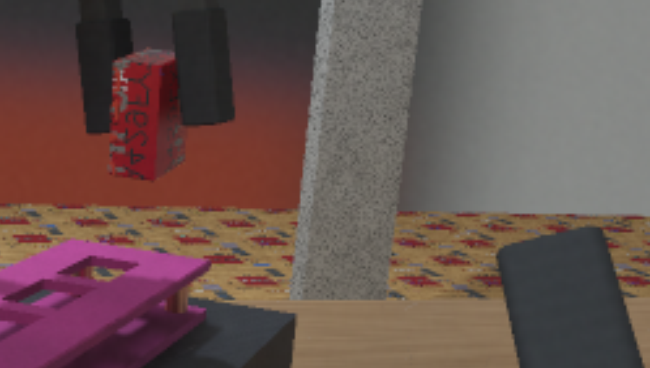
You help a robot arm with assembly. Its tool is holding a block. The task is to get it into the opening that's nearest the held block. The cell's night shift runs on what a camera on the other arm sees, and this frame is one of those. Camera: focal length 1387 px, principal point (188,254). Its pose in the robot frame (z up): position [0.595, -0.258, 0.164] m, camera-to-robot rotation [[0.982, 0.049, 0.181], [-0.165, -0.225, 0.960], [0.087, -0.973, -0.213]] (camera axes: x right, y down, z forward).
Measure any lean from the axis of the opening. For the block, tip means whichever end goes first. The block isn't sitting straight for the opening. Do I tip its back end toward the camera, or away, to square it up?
Away
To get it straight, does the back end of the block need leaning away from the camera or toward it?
Away from the camera
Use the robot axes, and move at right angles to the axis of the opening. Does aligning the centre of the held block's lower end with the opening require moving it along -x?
yes
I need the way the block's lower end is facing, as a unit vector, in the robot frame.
[0.04, 0.08, -1.00]
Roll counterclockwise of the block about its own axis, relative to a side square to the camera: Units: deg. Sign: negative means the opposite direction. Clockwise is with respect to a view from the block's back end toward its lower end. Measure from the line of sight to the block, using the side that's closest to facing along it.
-20
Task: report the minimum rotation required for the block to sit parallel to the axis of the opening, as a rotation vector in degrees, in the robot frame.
[-4, 2, 0]
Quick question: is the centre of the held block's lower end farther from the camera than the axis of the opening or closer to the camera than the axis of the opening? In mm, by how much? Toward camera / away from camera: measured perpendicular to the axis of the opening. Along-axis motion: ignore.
Hard to tell from this view: somewhere between 9 mm closer and 2 mm farther. I'd look again from closer, or from another side.
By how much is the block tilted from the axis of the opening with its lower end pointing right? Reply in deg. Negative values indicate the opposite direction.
+2
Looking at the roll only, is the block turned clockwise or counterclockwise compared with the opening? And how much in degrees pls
clockwise, 1°
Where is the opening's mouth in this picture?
(99,268)
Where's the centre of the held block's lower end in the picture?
(147,169)
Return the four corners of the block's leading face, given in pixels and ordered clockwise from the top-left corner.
(108,175), (140,157), (184,163), (154,181)
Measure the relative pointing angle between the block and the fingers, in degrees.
13°
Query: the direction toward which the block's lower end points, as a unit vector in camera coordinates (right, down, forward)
[-0.06, 0.95, 0.30]
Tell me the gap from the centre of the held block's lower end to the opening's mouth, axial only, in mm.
22 mm
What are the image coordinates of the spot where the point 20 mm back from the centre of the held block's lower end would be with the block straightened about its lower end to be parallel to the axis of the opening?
(155,72)
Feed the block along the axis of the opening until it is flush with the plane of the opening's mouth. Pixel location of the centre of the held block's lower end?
(138,273)
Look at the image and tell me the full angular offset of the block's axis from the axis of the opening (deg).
5°
